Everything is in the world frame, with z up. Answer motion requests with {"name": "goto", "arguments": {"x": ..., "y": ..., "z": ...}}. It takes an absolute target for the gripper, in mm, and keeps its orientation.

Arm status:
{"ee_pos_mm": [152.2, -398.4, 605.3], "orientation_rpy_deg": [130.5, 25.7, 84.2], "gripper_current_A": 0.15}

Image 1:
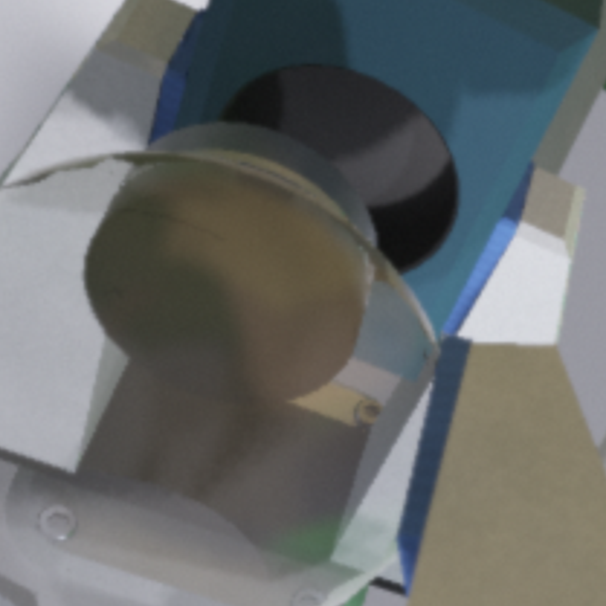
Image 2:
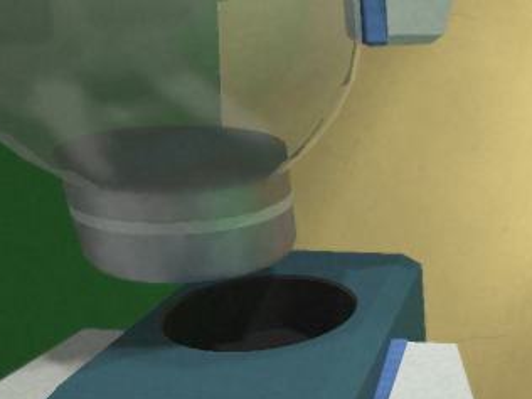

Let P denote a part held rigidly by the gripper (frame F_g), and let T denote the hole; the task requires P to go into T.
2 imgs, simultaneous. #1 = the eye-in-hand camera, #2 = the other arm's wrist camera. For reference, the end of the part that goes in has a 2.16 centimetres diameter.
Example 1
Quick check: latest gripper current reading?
0.15 A
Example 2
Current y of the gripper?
-398.4
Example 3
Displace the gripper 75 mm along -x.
{"name": "goto", "arguments": {"x": 77.2, "y": -398.4, "z": 605.3}}
